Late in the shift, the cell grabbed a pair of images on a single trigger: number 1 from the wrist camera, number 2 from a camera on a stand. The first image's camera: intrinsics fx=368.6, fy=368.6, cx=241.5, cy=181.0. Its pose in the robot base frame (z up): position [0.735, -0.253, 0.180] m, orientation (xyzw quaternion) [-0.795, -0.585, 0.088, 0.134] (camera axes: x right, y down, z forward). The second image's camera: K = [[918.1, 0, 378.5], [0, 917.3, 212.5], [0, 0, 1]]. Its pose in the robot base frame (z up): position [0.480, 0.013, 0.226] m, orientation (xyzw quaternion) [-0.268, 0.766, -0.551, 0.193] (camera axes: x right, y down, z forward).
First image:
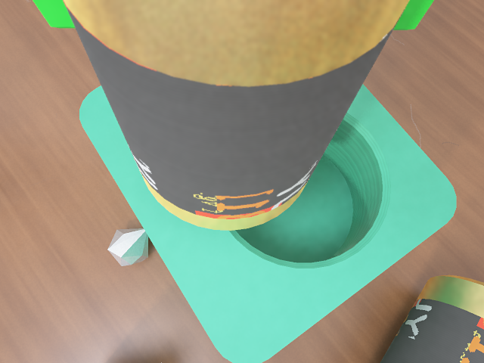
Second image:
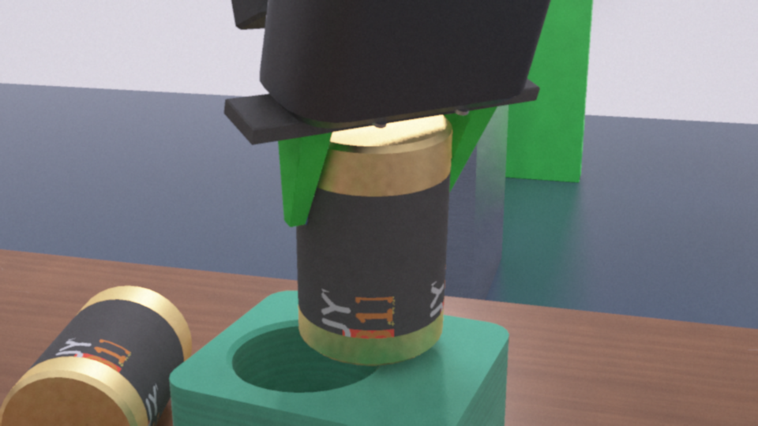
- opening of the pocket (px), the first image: (300, 176)
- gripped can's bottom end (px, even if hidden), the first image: (226, 149)
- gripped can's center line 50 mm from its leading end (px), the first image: (232, 32)
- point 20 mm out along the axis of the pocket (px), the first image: (312, 153)
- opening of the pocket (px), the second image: (306, 352)
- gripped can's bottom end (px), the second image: (370, 328)
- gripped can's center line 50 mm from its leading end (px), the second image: (372, 212)
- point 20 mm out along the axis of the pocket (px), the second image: (305, 305)
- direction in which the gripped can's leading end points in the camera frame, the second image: [-0.01, 0.91, 0.41]
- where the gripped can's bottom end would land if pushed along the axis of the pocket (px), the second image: (370, 343)
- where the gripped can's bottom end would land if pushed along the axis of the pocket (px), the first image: (227, 156)

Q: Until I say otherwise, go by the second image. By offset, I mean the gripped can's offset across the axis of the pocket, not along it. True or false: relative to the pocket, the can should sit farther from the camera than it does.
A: False

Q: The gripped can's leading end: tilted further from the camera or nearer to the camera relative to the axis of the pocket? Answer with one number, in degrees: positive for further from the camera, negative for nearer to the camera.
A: 6

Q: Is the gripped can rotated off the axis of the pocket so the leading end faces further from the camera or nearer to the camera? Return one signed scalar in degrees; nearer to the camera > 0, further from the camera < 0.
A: -6

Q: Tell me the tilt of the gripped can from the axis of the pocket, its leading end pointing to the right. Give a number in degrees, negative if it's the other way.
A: -1
